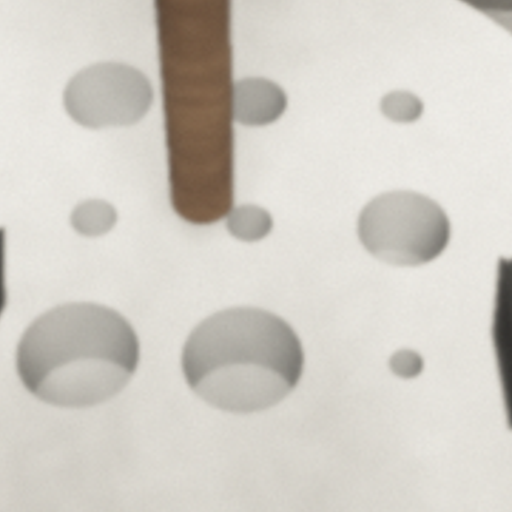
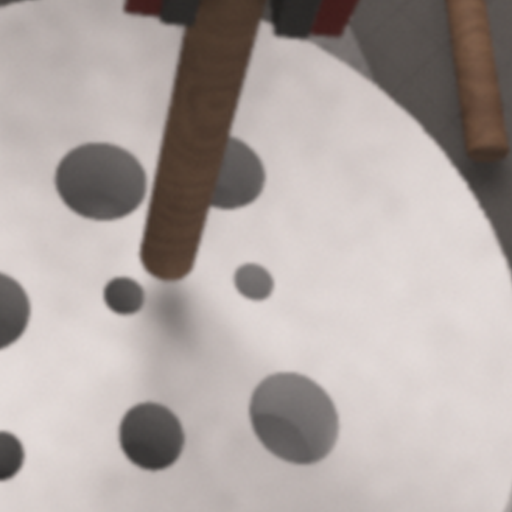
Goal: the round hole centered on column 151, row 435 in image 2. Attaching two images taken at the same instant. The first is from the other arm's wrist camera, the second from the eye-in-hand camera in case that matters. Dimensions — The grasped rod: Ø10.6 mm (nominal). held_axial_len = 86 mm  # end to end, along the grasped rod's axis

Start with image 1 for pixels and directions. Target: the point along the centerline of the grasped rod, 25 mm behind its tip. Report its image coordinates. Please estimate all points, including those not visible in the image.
(198, 111)
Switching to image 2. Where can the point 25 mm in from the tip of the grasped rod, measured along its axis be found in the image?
(185, 177)
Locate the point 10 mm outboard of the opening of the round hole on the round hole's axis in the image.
(159, 412)
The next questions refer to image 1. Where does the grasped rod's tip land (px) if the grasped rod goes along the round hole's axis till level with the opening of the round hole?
(203, 230)
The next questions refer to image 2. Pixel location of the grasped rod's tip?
(166, 258)
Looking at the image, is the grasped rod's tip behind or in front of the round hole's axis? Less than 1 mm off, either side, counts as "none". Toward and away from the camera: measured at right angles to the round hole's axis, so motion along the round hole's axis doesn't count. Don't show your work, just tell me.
behind
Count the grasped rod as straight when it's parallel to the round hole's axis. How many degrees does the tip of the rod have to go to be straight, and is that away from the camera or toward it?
2.6°, away from the camera
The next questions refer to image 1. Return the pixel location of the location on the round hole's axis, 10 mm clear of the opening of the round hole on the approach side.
(255, 65)
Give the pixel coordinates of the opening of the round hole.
(255, 101)
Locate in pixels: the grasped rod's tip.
(202, 200)
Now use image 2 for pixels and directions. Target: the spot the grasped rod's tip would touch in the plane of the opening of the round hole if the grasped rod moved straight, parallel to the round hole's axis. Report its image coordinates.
(159, 282)
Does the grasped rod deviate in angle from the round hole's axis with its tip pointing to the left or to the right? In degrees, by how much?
right, 1.3°
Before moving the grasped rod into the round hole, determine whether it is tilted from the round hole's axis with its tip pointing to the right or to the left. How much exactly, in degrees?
right, 1.3°
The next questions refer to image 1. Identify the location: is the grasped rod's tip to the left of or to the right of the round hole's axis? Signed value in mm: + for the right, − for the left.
-9.2
